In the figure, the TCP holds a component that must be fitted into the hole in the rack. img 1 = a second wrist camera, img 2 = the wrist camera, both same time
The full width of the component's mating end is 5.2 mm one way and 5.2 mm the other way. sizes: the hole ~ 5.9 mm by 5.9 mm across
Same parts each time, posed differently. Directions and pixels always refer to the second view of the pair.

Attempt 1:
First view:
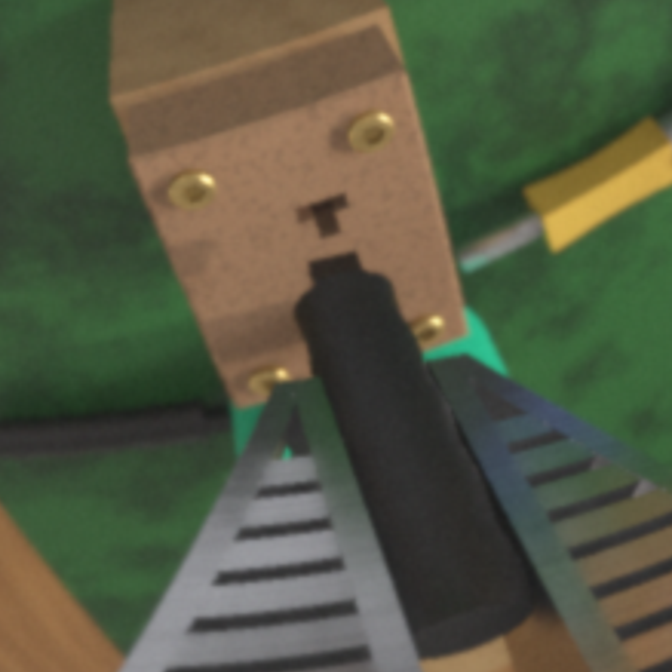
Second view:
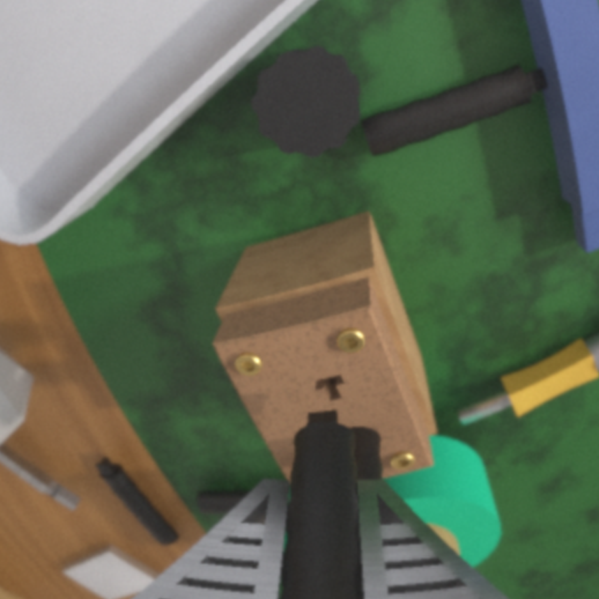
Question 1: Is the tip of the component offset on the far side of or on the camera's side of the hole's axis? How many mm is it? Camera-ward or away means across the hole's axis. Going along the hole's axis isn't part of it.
Far side, 1.0 mm
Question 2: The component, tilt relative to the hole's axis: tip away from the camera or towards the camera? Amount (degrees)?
Away, 1°
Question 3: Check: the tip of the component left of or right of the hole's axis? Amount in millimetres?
Left, 0.7 mm
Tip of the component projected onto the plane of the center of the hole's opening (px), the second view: (326, 392)
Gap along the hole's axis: 8.7 mm

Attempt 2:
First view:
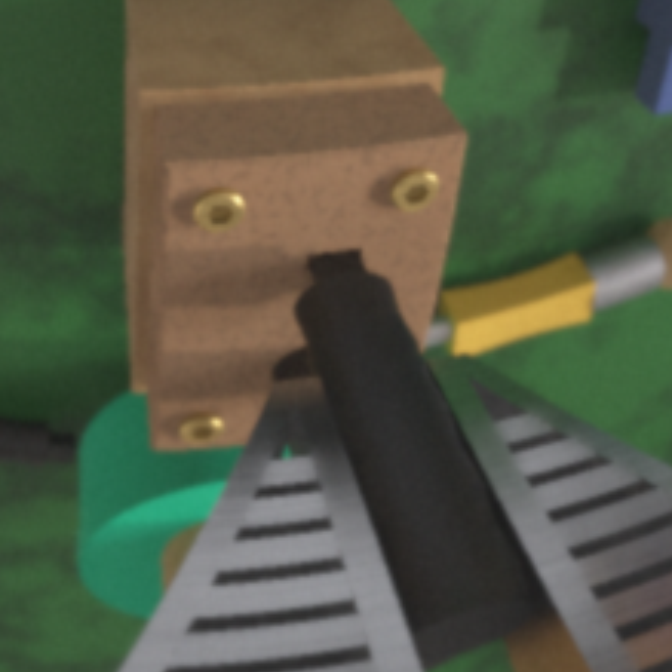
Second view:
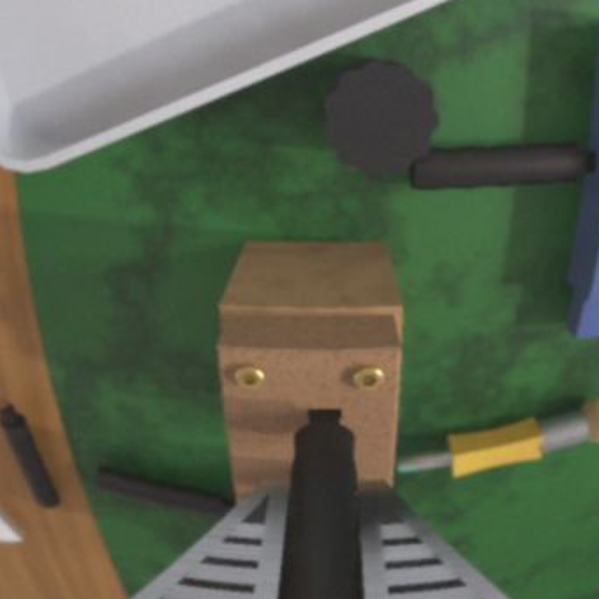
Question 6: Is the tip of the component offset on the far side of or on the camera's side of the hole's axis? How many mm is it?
0.0 mm
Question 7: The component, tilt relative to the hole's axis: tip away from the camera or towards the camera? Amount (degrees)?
0°
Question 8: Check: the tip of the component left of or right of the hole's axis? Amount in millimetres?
0.0 mm
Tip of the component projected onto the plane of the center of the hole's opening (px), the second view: (324, 420)
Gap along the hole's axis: 0.1 mm

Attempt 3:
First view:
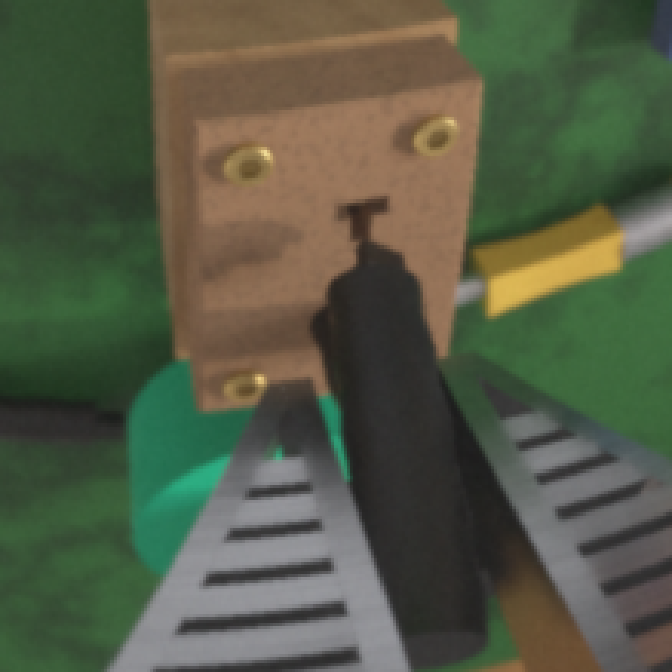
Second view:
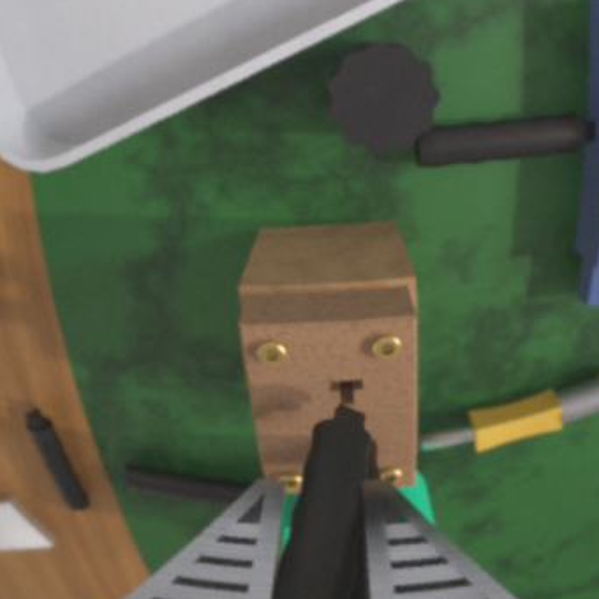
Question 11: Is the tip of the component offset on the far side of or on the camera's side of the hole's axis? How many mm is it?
Far side, 1.6 mm
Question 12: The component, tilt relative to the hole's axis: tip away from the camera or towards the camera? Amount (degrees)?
Towards, 5°
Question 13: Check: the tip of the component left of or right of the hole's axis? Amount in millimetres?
Left, 0.4 mm
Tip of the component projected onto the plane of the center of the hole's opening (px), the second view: (344, 399)
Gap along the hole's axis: 5.2 mm

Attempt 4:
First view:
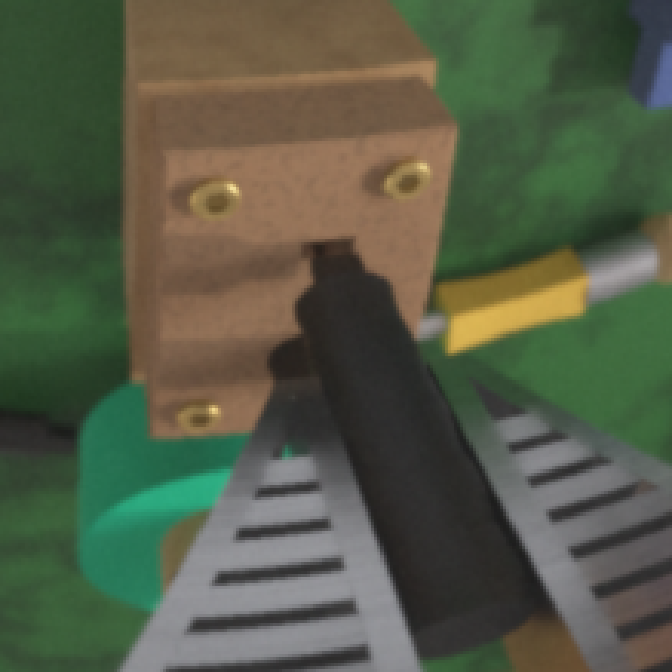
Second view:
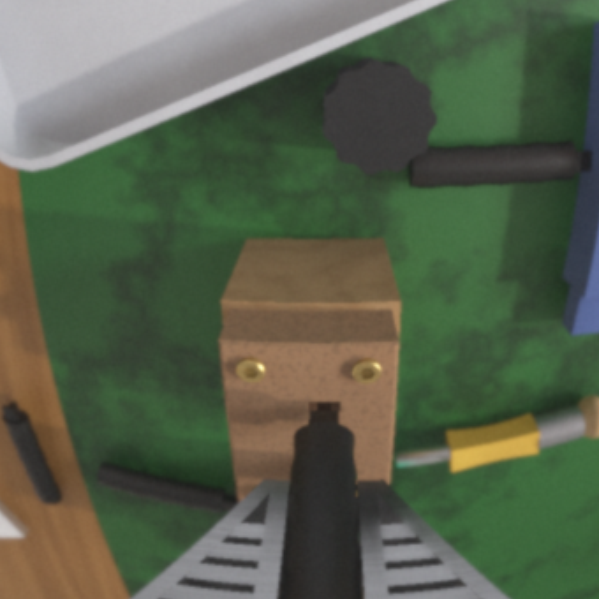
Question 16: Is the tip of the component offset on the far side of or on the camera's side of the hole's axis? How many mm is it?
Camera's side, 0.2 mm
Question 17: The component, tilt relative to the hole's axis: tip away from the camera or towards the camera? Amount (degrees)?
0°
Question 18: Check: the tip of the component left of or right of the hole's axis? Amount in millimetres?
0.0 mm
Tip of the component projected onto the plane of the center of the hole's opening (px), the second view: (324, 412)
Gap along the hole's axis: 2.5 mm

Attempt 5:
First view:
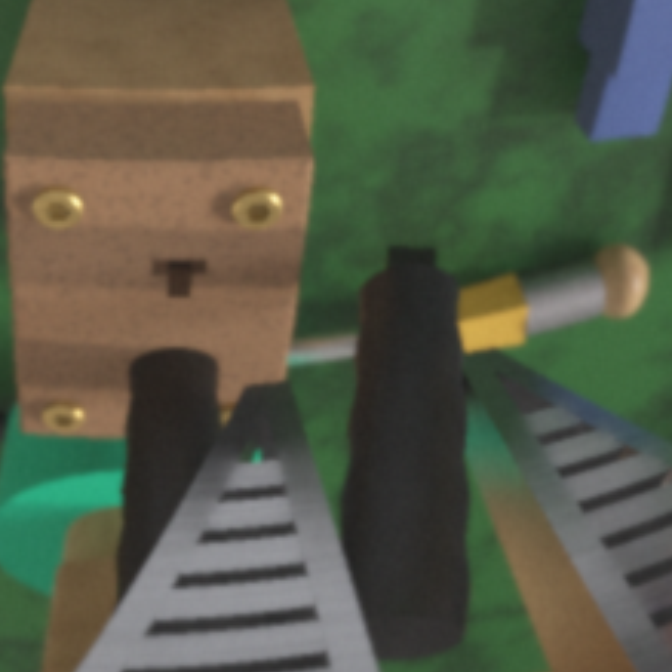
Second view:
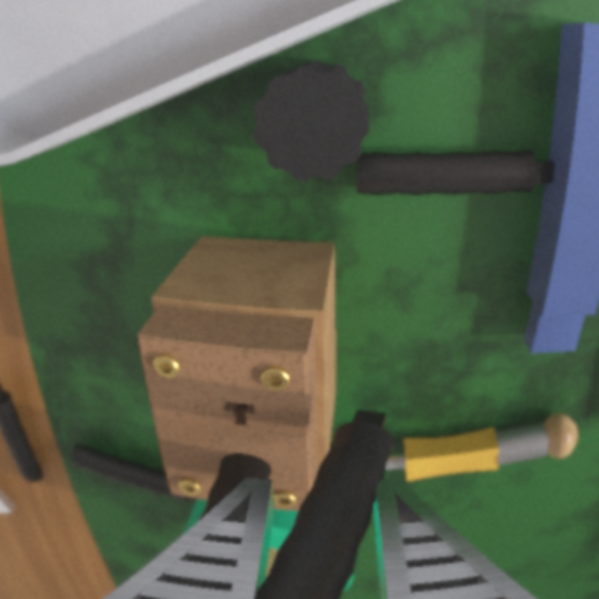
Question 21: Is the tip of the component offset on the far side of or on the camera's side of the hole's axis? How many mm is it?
Camera's side, 5.7 mm
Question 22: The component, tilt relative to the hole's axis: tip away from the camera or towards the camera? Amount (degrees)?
Towards, 2°
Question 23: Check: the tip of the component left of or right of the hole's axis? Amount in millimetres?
Right, 23.6 mm
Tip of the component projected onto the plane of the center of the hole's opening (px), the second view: (371, 414)
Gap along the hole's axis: 1.9 mm

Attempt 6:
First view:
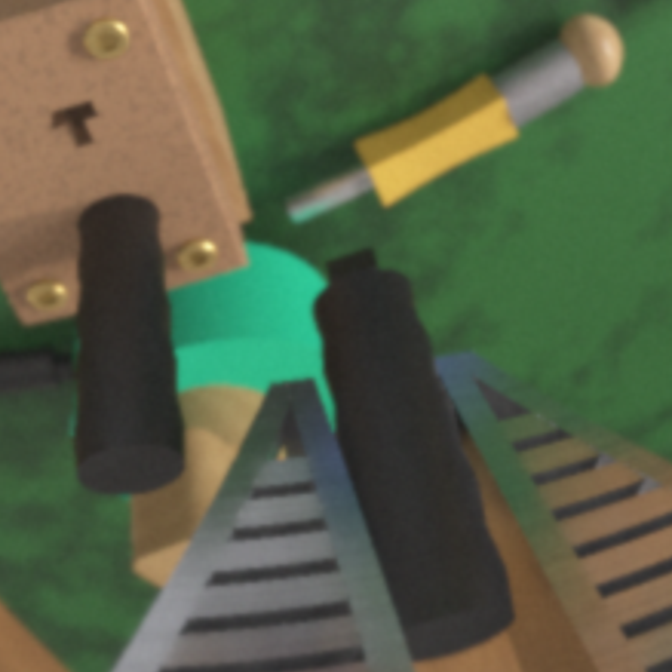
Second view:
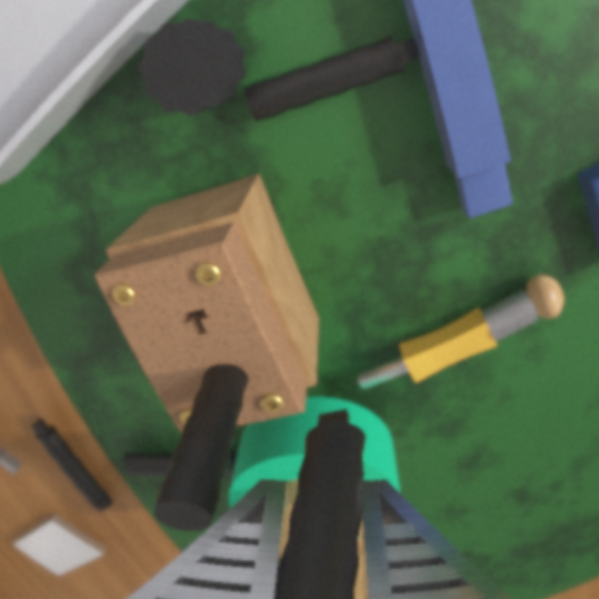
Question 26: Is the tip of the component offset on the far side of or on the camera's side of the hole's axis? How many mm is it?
Far side, 2.2 mm
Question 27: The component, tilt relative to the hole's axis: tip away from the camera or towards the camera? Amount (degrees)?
Towards, 1°
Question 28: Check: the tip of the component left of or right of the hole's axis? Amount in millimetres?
Right, 30.3 mm
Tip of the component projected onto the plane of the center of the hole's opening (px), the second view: (336, 360)
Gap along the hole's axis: 20.4 mm
